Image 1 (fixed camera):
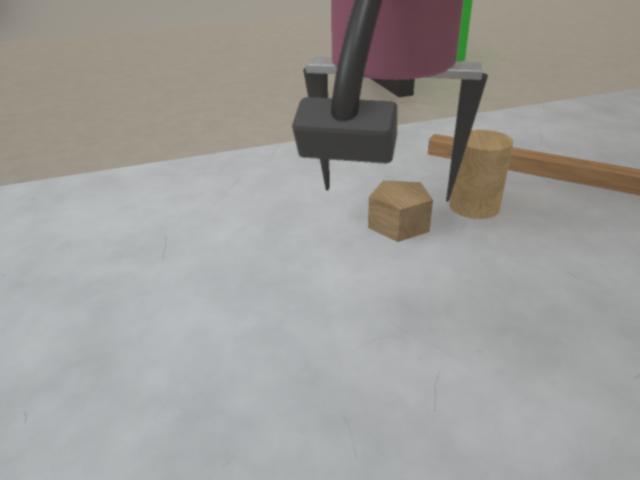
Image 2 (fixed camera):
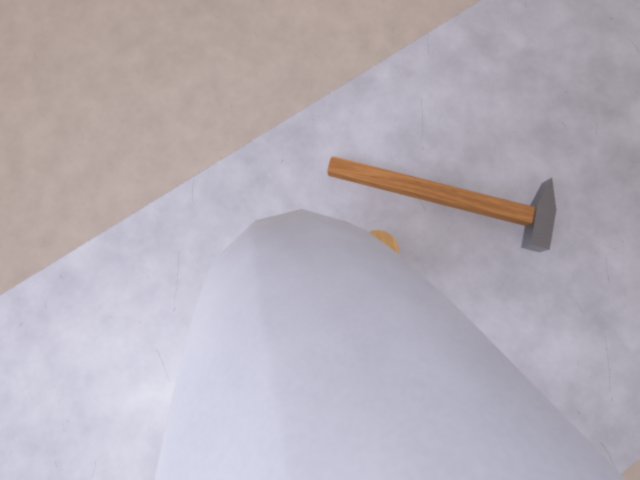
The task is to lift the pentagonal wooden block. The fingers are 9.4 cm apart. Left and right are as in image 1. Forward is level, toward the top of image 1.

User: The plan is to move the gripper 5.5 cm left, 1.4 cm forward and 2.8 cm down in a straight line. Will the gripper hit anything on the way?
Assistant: Yes
